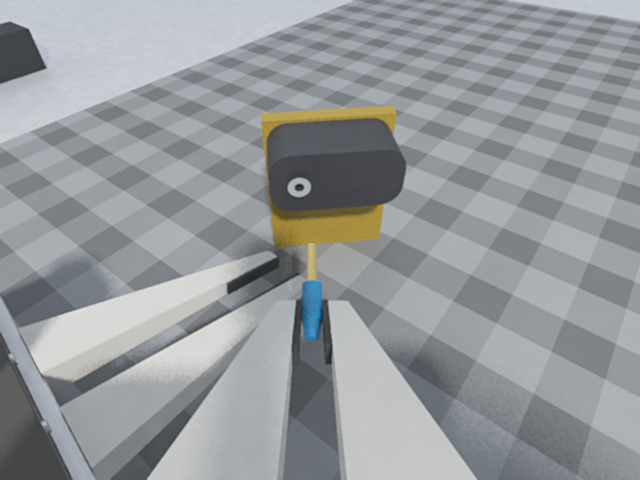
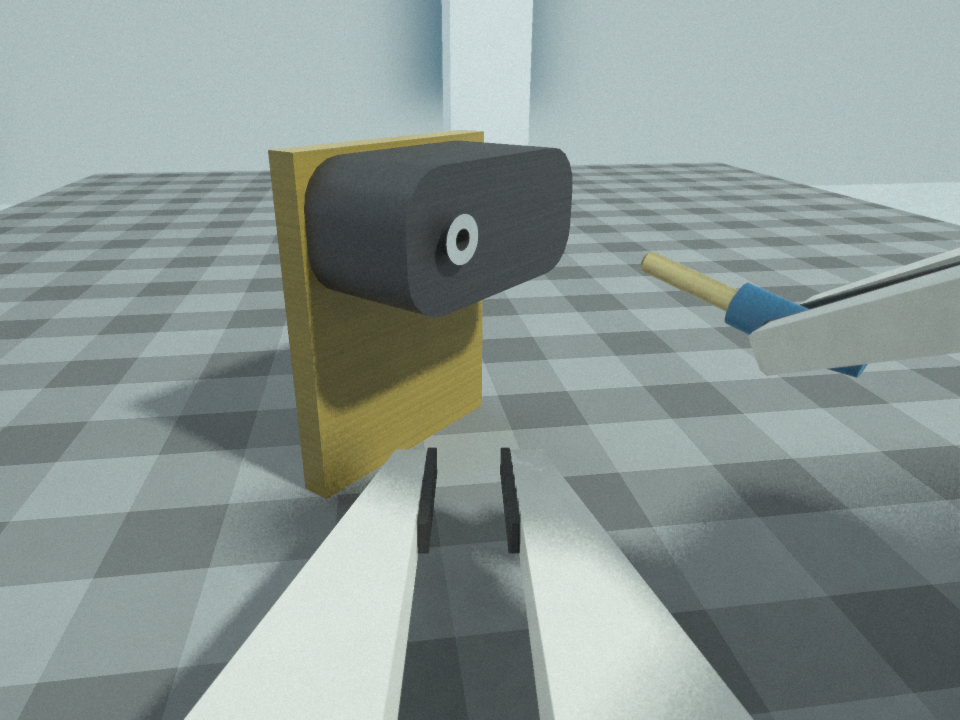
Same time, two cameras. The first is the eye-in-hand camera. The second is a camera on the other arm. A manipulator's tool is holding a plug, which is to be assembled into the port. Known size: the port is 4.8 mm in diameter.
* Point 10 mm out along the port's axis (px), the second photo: (501, 246)
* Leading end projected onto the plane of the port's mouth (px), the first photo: (302, 184)
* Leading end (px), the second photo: (645, 260)
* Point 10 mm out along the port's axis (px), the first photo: (301, 200)
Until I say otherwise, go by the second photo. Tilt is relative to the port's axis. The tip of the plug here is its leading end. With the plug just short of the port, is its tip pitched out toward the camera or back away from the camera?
Back away from the camera
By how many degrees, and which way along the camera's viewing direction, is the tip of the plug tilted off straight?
2.3° away from the camera
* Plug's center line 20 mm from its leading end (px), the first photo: (312, 289)
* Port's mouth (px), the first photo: (299, 187)
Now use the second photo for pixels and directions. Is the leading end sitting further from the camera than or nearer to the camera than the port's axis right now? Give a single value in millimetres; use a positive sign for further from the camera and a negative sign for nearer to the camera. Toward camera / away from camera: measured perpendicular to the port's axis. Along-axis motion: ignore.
1.2
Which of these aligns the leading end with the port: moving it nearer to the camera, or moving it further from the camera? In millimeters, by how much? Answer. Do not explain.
Nearer, 1.2 mm
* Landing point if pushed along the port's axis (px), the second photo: (467, 230)
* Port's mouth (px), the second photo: (462, 239)
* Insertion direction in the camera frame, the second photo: [-0.79, -0.24, 0.56]
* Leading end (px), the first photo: (312, 244)
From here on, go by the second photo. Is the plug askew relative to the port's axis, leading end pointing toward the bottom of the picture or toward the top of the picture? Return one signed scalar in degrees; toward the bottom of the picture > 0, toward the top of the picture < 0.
-14.0
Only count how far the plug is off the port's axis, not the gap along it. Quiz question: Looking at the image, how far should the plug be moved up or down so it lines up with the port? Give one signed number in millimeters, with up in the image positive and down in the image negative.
-2.1 mm
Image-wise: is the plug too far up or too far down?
Too far up
